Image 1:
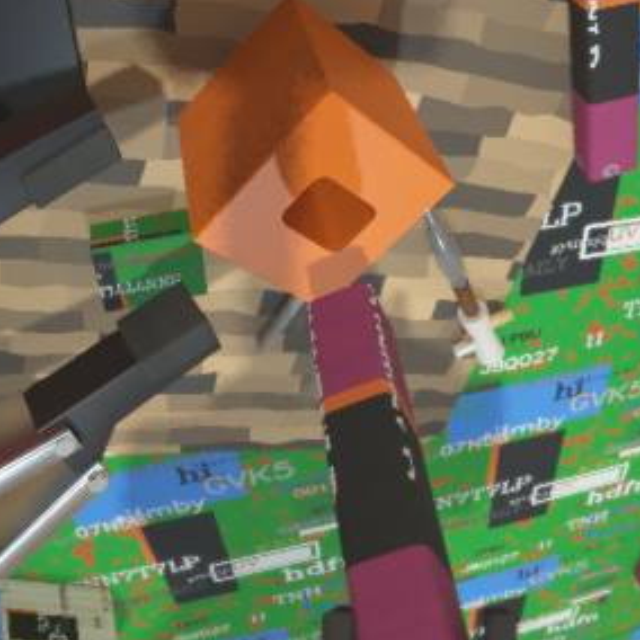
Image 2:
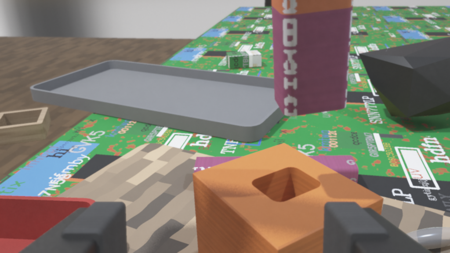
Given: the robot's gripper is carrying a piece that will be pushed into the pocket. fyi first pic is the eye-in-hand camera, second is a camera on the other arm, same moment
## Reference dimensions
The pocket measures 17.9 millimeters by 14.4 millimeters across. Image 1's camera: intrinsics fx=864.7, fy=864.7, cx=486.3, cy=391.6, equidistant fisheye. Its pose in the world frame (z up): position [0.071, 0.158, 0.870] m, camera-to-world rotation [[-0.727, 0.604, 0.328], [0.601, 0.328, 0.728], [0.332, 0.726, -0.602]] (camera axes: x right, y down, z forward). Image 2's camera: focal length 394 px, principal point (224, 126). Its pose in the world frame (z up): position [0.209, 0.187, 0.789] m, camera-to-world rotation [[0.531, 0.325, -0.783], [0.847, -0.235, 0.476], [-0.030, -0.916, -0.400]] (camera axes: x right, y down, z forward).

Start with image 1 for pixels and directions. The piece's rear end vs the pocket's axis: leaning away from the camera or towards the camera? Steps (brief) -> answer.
If it were straight, the piece would be seen about 45° from end-on
It's seen about 42° from end-on
Its rear end leans 45 - 42 = 3° towards the camera, so its tip points away from the camera
Final answer: towards
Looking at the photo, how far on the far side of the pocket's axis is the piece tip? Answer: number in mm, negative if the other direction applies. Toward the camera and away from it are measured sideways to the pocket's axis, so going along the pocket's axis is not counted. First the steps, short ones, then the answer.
Image 1: tip at (351, 320), pocket at (329, 215)
Image 2: tip at (309, 102), pocket at (285, 183)
Let g be the gap along the axis, d the offset away from image 1's camera, and s the offset to the right in image 1
s ≈ -2.7 mm
In image 1 it looks 20.5 mm out along the axis: 0.62 g + 0.79 d + 0.01 s = 20.5
In image 2 it looks 21.8 mm out along the axis: 0.85 g + 0.08 d + 0.52 s = 21.8
Solving: g = 26.8 mm, d = 4.9 mm
Final answer: +4.9
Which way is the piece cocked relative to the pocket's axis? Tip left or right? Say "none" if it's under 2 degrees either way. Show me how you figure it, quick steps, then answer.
Tip at (351, 320)
50 mm back along its center line: (392, 535)
If it were straight, that would be at (426, 535)
The difference has a component of 30.9 px left
At about 6.38 px/mm, that's 30.9 / 6.38 = 4.8 mm
Its rear end leans asin(4.8 / 50) = 6° that way, so its tip points right
Final answer: right
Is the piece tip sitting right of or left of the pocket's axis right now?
left
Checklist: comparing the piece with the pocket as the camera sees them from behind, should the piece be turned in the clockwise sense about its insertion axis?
No
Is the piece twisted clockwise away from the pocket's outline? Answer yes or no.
Yes
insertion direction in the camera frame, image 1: [-0.33, -0.73, 0.60]
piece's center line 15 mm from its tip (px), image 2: (309, 47)
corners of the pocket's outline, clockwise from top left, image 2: (247, 181), (292, 165), (324, 184), (277, 204)
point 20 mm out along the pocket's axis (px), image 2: (288, 122)
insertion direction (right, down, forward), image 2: [0.03, 0.92, 0.40]
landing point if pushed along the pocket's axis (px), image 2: (304, 187)
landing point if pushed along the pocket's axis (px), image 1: (323, 237)
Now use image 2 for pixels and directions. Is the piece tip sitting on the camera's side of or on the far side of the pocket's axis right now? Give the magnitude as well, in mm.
1.8 mm to the camera's side
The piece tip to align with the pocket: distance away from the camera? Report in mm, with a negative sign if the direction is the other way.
+1.8
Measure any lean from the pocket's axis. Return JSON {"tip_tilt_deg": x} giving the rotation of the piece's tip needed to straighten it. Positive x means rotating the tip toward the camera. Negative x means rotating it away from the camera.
{"tip_tilt_deg": 6}
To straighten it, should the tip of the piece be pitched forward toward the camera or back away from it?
The tip should be pitched forward toward the camera.
